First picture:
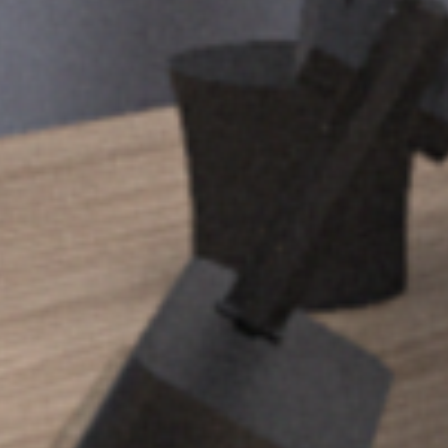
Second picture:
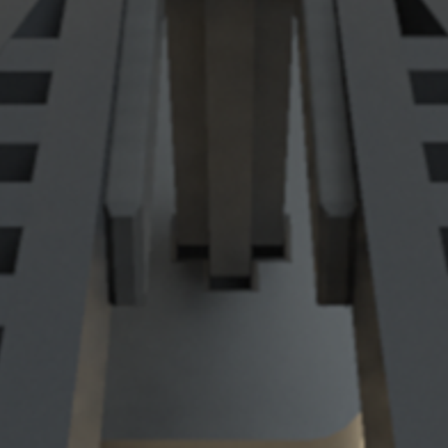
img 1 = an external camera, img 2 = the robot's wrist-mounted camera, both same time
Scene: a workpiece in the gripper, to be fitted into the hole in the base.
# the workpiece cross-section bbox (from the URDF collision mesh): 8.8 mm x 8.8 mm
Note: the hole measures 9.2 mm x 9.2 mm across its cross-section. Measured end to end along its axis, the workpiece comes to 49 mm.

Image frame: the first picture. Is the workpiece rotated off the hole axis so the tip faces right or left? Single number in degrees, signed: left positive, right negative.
0
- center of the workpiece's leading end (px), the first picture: (252, 315)
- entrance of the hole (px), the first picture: (247, 324)
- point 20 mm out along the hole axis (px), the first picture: (322, 197)
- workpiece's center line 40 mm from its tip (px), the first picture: (403, 59)
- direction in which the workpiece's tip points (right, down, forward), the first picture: [-0.51, 0.85, 0.12]
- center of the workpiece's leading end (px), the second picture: (230, 228)
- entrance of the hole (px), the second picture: (230, 237)
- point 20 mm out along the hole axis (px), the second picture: (230, 107)
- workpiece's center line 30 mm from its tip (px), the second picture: (229, 17)
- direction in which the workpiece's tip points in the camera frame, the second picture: [0.02, 0.65, 0.76]
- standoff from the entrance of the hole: 1.4 mm
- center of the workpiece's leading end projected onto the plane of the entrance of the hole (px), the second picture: (230, 236)
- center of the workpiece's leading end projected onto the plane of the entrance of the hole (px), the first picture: (247, 324)
